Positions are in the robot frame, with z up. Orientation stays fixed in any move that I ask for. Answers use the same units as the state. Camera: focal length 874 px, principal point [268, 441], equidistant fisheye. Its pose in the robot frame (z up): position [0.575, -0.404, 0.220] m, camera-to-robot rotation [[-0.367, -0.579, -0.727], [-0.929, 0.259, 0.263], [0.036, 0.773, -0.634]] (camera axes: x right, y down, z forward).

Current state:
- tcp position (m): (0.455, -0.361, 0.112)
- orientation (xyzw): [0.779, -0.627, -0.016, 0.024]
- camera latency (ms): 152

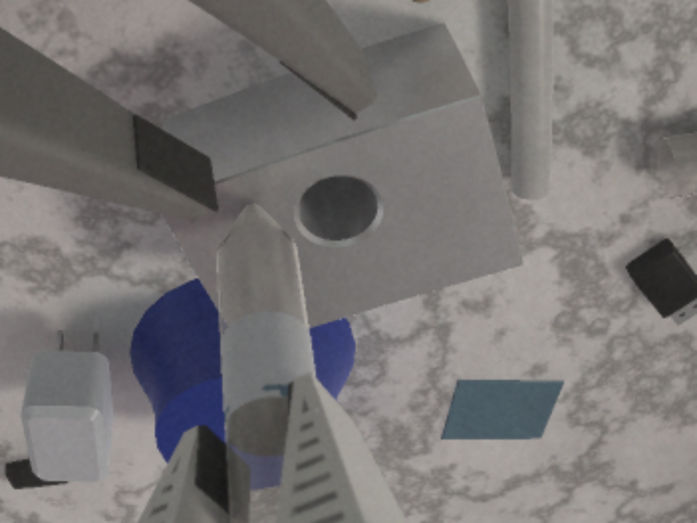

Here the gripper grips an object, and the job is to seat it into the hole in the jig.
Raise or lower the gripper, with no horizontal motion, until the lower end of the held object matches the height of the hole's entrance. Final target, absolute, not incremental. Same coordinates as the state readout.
(0.455, -0.361, 0.110)
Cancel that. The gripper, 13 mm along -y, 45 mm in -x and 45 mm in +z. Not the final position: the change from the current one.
(-0.045, -0.013, 0.045)
